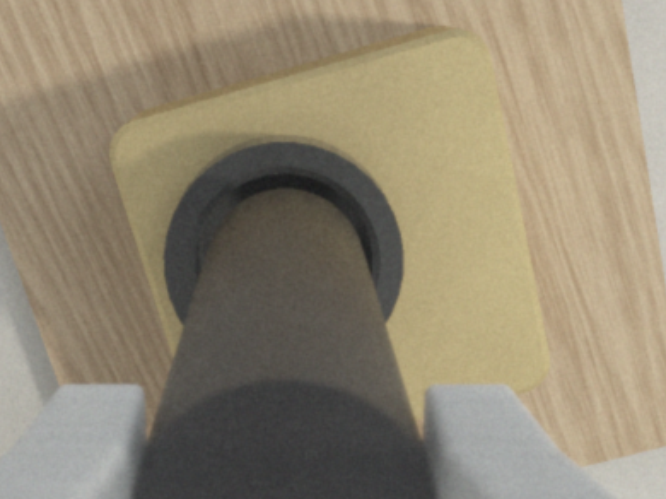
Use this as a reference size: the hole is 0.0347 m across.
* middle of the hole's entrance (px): (283, 265)
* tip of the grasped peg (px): (285, 269)
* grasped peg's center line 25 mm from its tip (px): (285, 302)
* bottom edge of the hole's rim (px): (283, 351)
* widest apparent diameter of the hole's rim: 178 px
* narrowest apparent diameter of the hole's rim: 176 px
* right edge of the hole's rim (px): (372, 265)
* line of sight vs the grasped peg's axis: 12°
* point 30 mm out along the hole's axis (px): (283, 303)
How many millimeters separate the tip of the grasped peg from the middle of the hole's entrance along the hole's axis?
Hard to tell when looking along the axis: roughly 2 to 26 mm. A look from the side would help.
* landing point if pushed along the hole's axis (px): (285, 253)
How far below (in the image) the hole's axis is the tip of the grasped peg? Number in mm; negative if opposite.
-2.4
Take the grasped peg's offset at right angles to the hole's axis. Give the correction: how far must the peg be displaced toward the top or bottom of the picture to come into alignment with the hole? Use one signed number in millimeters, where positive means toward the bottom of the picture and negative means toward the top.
+2.4 mm
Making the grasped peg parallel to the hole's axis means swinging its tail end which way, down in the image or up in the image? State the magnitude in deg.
0°
